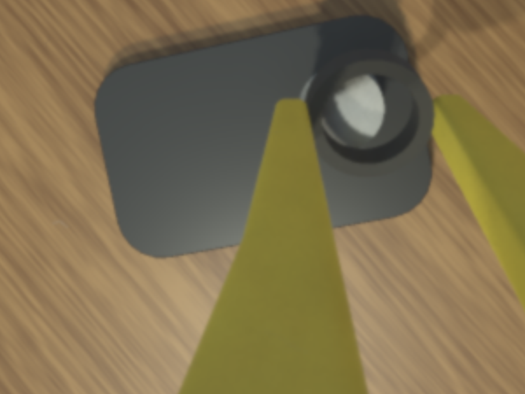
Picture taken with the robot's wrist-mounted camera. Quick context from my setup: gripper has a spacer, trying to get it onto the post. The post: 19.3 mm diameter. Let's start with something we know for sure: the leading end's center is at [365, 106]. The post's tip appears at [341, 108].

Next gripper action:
Swing the spacer's rear end 9° to the left and 18° toward the top of the picture, pivoting on its leading end. Move the spacer 5.5 mm to the left and 1.0 mm toward the bottom of the picture. Then push it straight on.
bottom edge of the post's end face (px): [340, 150]
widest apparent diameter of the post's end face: 85 px
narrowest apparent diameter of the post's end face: 84 px
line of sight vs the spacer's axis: 25°
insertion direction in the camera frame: [0.15, -0.03, 0.99]
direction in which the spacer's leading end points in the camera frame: [0.00, -0.34, 0.94]
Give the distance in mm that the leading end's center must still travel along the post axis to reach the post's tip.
Unclear when looking along the axis: probably 0 to 14 mm. A look from the side would settle it.
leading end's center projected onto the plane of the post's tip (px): [365, 104]
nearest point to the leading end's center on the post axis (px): [340, 110]
